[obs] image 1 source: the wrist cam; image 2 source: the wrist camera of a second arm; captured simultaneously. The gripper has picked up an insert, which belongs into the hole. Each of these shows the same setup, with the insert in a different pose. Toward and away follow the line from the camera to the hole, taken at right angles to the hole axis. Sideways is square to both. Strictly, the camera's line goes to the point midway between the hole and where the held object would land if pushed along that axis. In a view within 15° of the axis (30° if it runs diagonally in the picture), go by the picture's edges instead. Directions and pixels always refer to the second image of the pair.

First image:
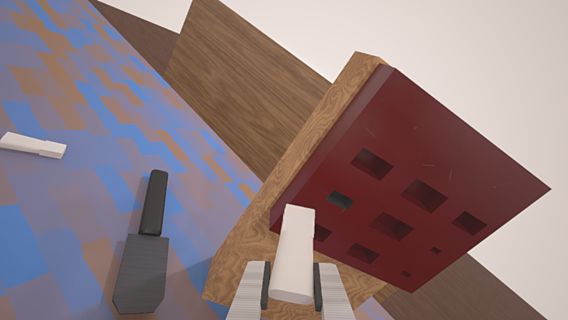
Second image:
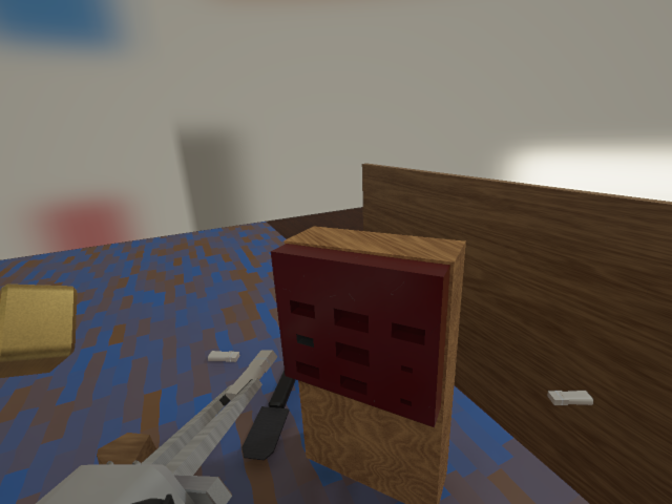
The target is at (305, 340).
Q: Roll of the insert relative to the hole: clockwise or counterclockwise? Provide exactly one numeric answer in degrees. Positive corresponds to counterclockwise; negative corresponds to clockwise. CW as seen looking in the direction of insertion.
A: 22
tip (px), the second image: (269, 353)
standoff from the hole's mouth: 12.3 mm

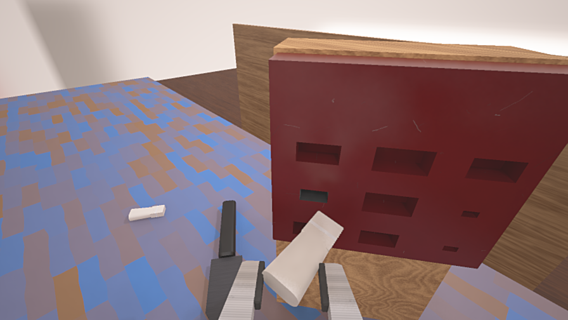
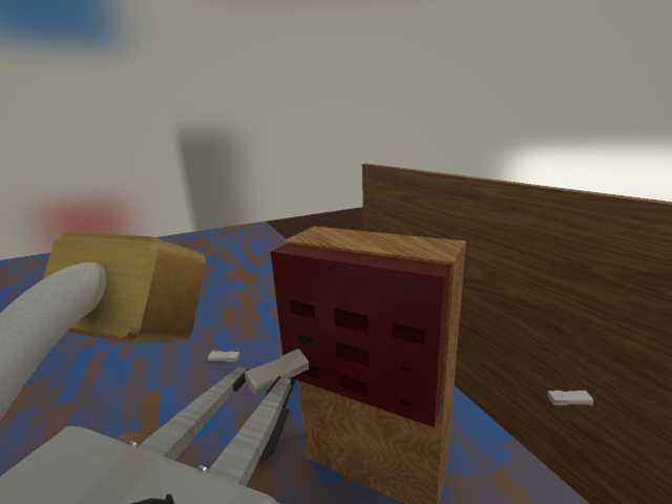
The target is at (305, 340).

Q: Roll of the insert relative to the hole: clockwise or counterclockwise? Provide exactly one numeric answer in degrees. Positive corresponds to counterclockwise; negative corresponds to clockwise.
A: -13
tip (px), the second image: (303, 358)
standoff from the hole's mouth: 13.1 mm

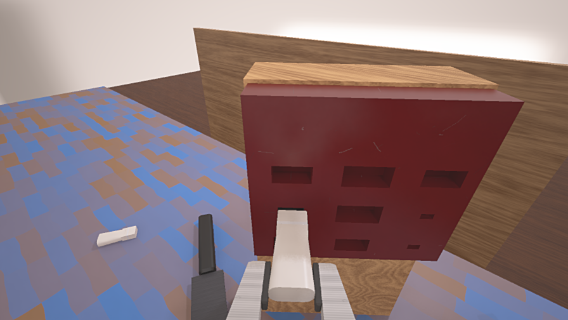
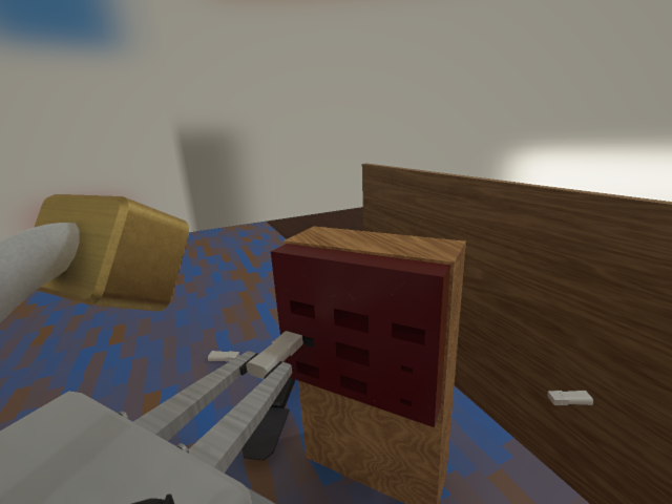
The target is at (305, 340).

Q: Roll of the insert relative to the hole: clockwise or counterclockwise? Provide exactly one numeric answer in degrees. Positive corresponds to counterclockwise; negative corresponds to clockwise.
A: 0
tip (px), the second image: (294, 337)
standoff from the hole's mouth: 11.1 mm

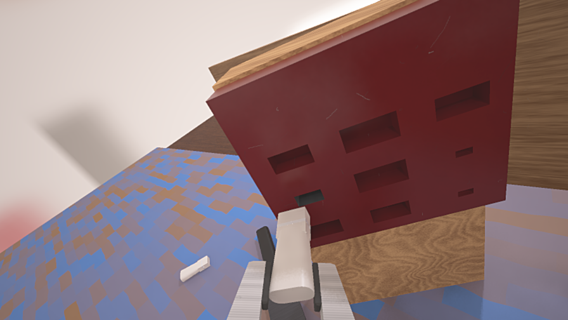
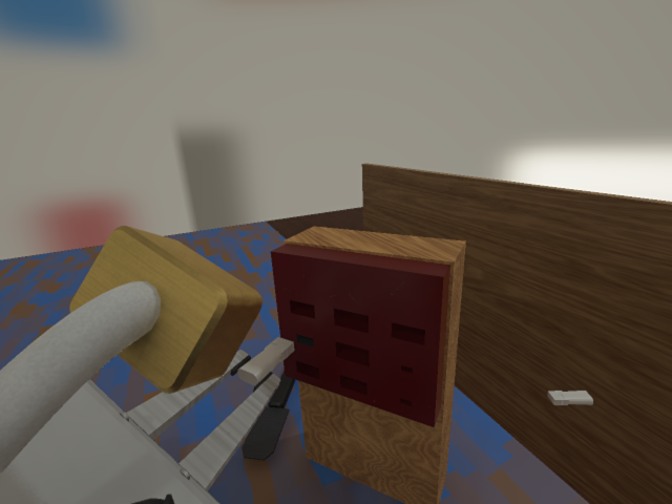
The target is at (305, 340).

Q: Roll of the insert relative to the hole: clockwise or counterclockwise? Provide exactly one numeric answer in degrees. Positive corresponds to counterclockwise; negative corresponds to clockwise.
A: -1
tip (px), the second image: (286, 343)
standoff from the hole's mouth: 10.5 mm

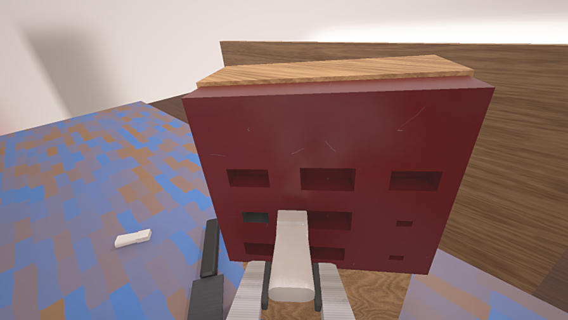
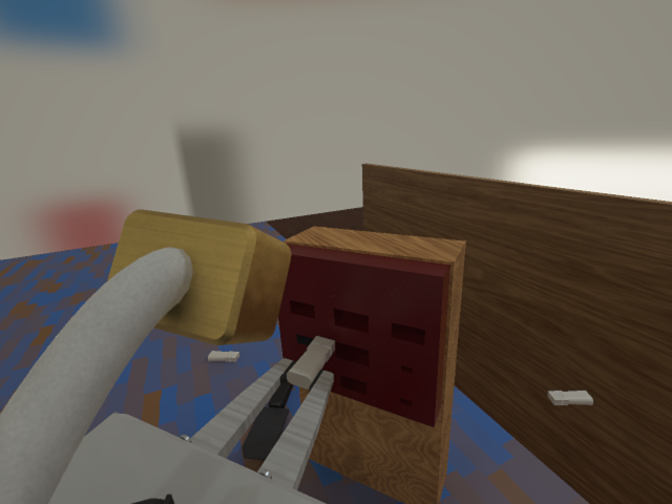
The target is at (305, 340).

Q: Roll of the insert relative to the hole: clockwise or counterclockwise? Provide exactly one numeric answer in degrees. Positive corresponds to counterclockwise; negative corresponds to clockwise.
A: -5
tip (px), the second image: (325, 342)
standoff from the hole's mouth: 4.8 mm
